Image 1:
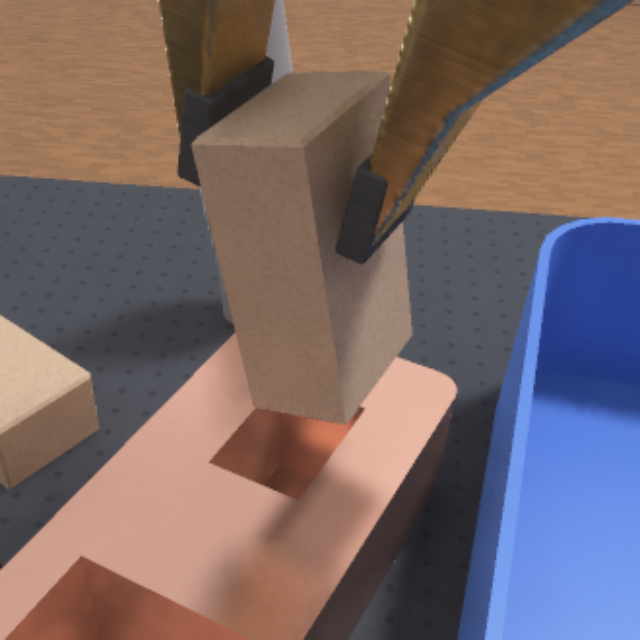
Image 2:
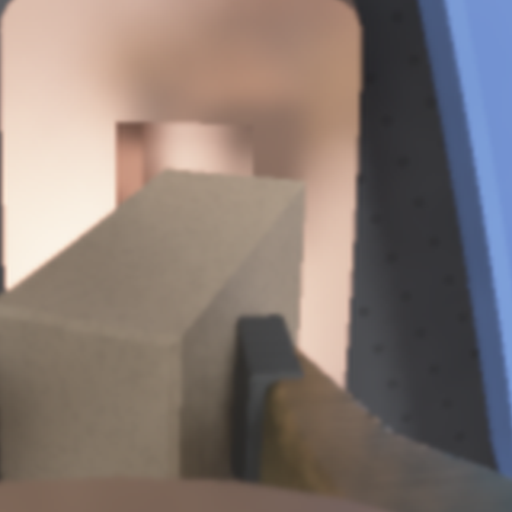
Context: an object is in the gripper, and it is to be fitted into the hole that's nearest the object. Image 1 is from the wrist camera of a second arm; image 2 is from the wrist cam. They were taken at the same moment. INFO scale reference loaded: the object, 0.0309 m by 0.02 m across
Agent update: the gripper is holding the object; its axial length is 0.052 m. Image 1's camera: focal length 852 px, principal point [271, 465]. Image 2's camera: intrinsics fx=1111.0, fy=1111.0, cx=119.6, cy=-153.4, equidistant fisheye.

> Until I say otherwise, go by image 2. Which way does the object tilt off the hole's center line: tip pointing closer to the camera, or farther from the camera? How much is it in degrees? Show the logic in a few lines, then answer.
If it were straight, the object would be seen about 23° from end-on
It's seen about 27° from end-on
Its tail end leans 27 - 23 = 4° farther from the camera, so its tip points closer to the camera
Final answer: Closer, 4 degrees
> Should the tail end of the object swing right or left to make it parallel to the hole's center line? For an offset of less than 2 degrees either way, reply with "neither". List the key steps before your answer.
Tip at [234, 276]
50 mm back along its center line: [90, 447]
If it were straight, that would be at [197, 459]
The difference has a component of 106.8 px left
At about 10.02 px/mm, that's 106.8 / 10.02 = 10.7 mm
Its tail end leans asin(10.7 / 50) = 12° that way, so its tip points right
Final answer: Right
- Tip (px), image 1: [335, 373]
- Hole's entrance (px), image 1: [289, 434]
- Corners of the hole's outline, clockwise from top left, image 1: [282, 377], [365, 408], [298, 500], [208, 462]
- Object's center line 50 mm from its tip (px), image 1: [295, 117]
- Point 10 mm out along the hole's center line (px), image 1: [291, 400]
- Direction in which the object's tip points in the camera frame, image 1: [0.18, 0.76, 0.63]
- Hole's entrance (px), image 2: [182, 221]
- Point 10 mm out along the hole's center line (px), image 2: [175, 242]
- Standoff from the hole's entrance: 21.7 mm
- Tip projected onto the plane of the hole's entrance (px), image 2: [243, 225]
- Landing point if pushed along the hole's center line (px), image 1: [328, 451]
